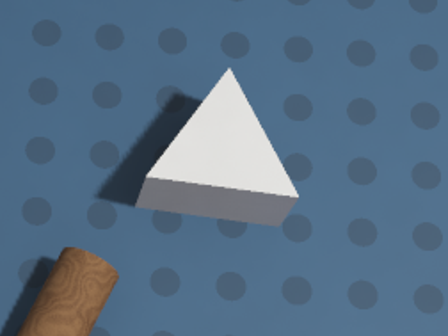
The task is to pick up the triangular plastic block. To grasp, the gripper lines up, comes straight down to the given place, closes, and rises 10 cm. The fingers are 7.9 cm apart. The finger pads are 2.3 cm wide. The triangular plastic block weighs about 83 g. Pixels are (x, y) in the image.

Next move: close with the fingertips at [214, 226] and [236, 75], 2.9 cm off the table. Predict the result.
It's held firmly, and lifts cleanly.
